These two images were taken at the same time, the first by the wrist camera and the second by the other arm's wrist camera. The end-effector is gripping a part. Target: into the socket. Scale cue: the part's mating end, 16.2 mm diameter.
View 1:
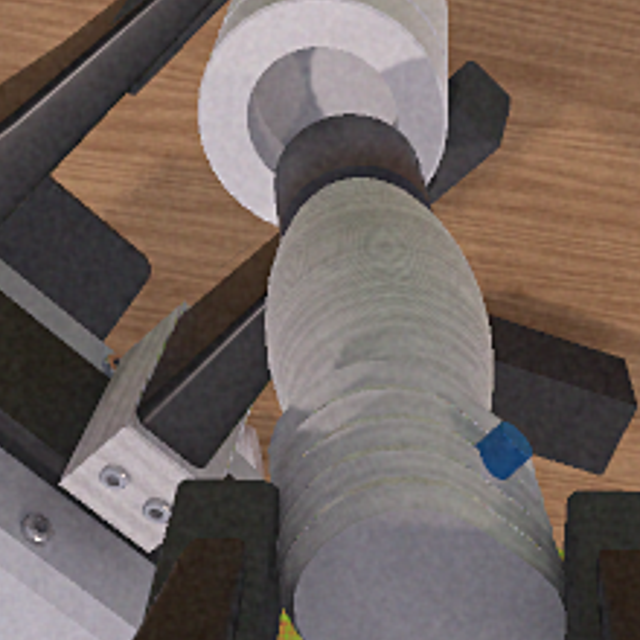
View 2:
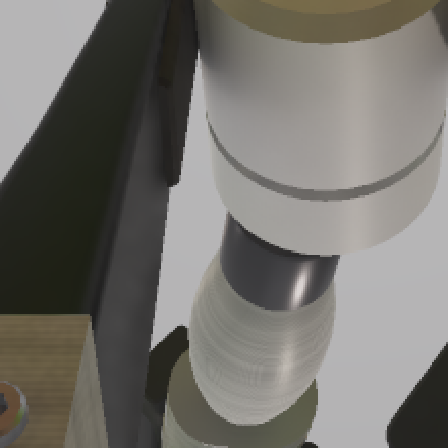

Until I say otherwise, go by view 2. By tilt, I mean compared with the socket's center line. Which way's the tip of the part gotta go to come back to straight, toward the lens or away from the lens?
Away

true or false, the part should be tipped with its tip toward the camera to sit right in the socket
false
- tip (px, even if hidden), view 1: (347,179)
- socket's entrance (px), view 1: (322,120)
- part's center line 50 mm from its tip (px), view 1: (396,433)
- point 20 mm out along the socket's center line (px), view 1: (310,185)
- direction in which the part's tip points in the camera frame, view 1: [-0.13, -0.58, 0.81]
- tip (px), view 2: (291,204)
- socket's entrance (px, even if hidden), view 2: (325,157)
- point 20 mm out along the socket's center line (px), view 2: (325,245)
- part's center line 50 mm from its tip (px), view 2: (247,375)
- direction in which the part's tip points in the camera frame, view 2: [0.16, -0.70, -0.70]
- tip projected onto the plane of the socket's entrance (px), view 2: (290,156)
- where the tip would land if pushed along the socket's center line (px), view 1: (352,145)
